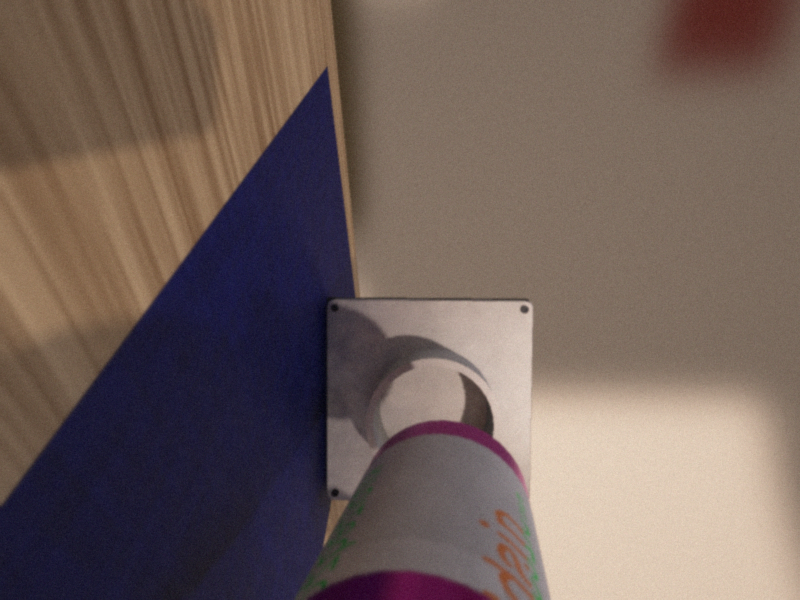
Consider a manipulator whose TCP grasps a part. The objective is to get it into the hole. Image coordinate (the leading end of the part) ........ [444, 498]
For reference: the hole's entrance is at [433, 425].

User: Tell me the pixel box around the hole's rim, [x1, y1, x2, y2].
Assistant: [373, 366, 493, 484]

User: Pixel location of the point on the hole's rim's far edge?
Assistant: [435, 485]

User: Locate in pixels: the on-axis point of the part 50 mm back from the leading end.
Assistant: [431, 585]

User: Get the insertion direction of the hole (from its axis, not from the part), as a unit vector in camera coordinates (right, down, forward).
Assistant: [0.04, -0.04, 1.00]

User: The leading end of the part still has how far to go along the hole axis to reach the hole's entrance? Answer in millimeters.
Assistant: 91.5 mm

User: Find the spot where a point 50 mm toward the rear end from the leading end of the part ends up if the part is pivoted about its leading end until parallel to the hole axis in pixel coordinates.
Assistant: [449, 581]

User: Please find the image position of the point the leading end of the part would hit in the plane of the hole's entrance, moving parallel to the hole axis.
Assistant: [440, 425]

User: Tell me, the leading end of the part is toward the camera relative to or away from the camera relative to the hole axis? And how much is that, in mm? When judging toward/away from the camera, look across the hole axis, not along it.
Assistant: Toward, 0.2 mm

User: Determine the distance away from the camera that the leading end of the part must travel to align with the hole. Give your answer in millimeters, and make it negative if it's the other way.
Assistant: 0.2

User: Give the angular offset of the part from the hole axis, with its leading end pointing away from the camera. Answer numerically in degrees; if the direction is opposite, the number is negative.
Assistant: -1
